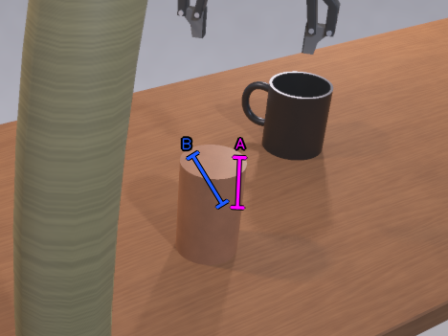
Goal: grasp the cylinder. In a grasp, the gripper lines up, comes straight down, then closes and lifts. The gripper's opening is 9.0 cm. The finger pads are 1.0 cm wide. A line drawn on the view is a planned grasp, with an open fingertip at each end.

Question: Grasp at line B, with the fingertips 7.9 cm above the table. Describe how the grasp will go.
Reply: It's held firmly, and lifts cleanly.
